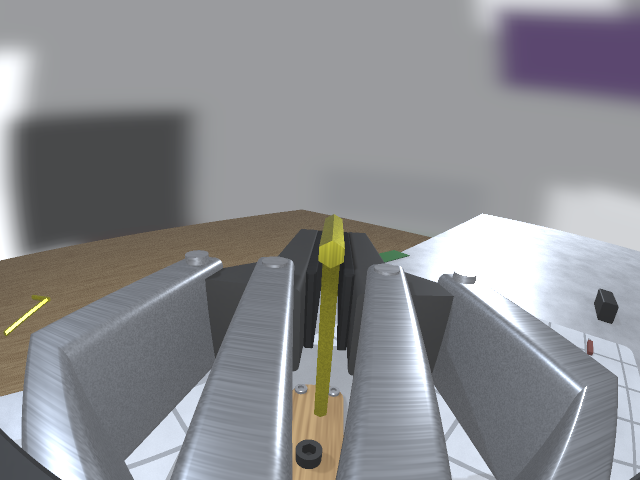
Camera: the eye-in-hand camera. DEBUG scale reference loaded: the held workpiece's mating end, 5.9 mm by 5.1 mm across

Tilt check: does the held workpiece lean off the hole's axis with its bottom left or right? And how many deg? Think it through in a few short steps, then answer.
Bottom at (320, 412)
50 mm back along its center line: (328, 310)
If it were straight, that would be at (328, 310)
The difference has a component of 0.4 px left
At about 3.1 px/mm, that's 0.4 / 3.1 = 0.1 mm
Its tail end leans asin(0.1 / 50) = 0° that way
Answer: 0 deg
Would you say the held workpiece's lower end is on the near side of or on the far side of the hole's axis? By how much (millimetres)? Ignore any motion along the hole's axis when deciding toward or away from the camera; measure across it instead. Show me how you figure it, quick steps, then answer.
Bottom at (320, 412), hole at (309, 449)
Gap along the axis ≈ 11.7 mm
Pushed straight in, it lands at (319, 428)
Its miss has a component of 21.1 px to the far side
Scale that way ≈ 1.79 px/mm
Offset = 21.1 / 1.79 = 11.8 mm
Answer: Far side, 11.8 mm
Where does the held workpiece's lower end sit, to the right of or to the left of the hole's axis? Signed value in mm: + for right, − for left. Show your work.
Bottom at (320, 412), hole at (309, 449)
Gap along the axis ≈ 11.7 mm
Pushed straight in, it lands at (319, 428)
Its miss has a component of 8.5 px right
Scale that way ≈ 2.38 px/mm
Offset = 8.5 / 2.38 = 3.6 mm
Answer: +3.6
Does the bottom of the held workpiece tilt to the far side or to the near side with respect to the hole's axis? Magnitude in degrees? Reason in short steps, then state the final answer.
Bottom at (320, 412)
50 mm back along its center line: (328, 310)
If it were straight, that would be at (328, 310)
The difference has a component of 0.1 px to the near side
At about 1.49 px/mm, that's 0.1 / 1.49 = 0.1 mm
Its tail end leans asin(0.1 / 50) = 0° that way
Answer: 0 deg
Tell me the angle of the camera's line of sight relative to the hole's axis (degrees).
33 deg
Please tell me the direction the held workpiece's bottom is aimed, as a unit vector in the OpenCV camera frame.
[-0.05, 0.96, 0.26]
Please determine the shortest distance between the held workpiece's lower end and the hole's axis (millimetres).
12.3 mm
